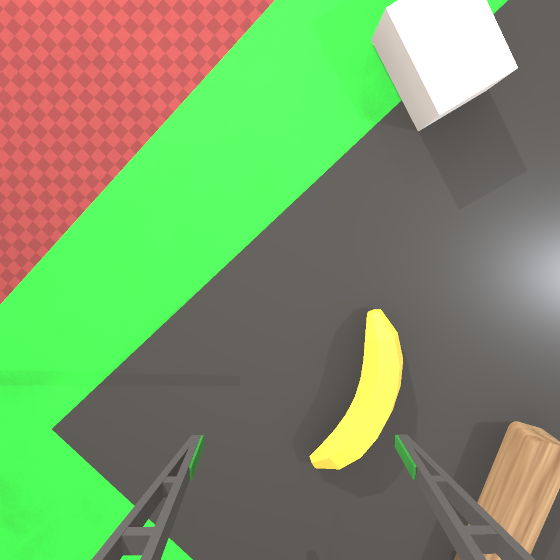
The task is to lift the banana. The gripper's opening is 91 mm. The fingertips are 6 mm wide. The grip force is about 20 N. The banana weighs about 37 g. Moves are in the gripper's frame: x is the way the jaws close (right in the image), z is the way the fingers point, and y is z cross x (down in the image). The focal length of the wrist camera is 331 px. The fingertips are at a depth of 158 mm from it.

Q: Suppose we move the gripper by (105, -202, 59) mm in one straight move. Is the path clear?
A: No

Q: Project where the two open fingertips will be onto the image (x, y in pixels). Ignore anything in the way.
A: (397, 54) and (554, 54)

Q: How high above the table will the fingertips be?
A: 6 mm

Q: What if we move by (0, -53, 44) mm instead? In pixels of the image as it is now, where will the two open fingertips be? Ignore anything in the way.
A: (218, 312) and (372, 311)

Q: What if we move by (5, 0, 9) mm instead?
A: (218, 430) and (399, 429)
